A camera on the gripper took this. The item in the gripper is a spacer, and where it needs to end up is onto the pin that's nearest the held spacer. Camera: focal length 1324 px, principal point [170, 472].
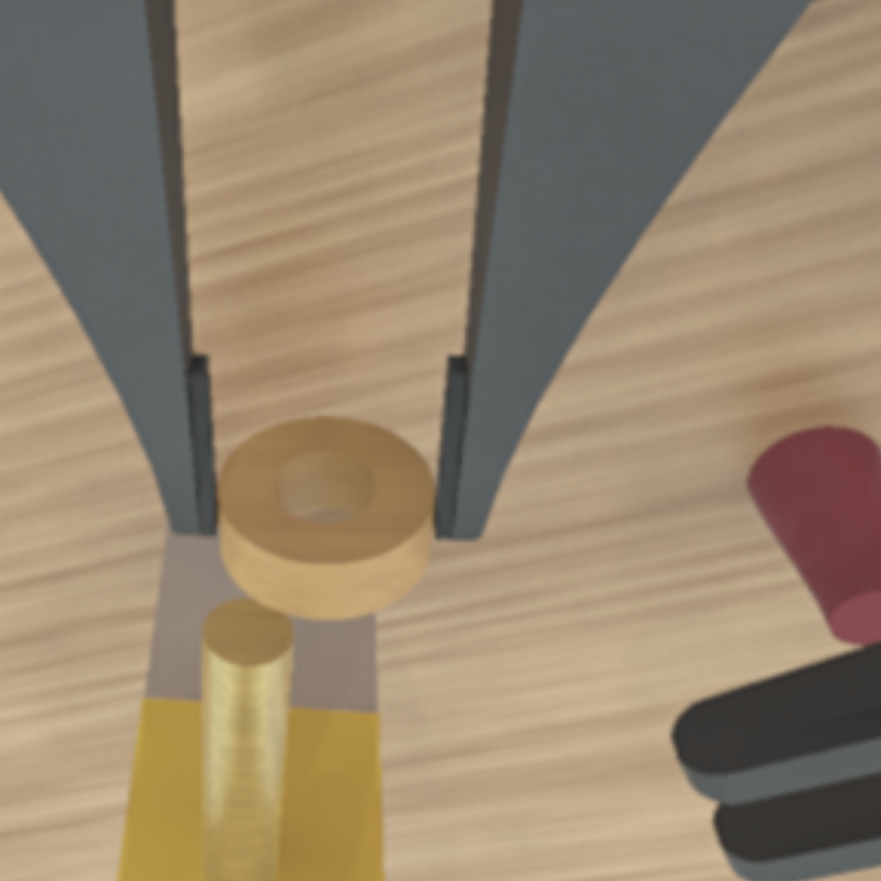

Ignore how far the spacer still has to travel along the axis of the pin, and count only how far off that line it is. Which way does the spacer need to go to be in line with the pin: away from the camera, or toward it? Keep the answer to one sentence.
It needs to go toward the camera.
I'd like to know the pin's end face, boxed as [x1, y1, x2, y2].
[202, 597, 293, 666]
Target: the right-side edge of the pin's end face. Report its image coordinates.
[293, 634]
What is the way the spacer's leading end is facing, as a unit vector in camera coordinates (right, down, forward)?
[0.07, 0.74, 0.67]
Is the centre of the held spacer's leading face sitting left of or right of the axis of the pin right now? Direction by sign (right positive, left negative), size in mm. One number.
8.6
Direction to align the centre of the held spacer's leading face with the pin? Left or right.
left
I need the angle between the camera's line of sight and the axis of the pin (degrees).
41
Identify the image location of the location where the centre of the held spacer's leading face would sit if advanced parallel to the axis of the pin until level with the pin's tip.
[319, 601]
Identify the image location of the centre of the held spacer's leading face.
[324, 542]
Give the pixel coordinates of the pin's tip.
[248, 631]
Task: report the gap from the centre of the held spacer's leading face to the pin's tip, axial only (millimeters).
10.4
